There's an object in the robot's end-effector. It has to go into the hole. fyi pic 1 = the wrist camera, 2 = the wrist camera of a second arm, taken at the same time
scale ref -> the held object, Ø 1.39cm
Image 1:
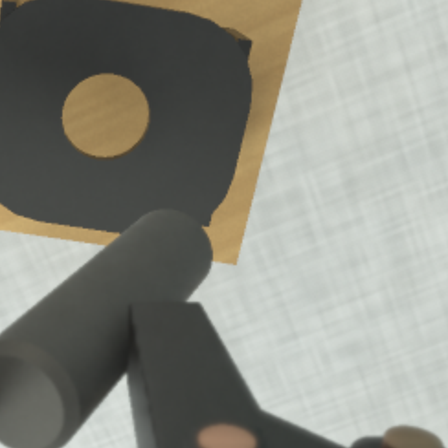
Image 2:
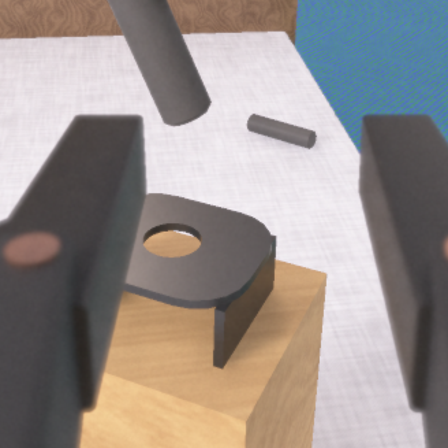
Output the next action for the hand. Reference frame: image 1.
Swing the object's rear end 25 degrees to the right, pivoting on its tip. Shift the object 0.80 cm to the left and 1.06 cm toward the top of the picture. Then push it straight in.
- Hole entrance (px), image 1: (105, 117)
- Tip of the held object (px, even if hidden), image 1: (172, 249)
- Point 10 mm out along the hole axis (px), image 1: (108, 129)
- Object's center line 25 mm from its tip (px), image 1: (113, 307)
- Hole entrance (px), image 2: (172, 239)
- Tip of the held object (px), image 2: (189, 115)
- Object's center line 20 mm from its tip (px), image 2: (159, 48)
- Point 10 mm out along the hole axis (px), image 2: (172, 211)
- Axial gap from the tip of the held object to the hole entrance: 4.74 cm
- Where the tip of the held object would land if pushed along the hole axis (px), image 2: (187, 264)
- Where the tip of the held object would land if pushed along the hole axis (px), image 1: (143, 168)
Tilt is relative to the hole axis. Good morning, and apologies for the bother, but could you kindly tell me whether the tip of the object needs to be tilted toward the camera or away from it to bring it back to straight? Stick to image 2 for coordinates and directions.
Away
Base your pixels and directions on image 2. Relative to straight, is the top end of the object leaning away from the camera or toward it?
It leans 9 degrees away from the camera.
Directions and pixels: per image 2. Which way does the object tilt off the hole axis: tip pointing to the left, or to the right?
Right
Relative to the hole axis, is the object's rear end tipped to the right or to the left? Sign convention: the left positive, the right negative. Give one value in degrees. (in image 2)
+24
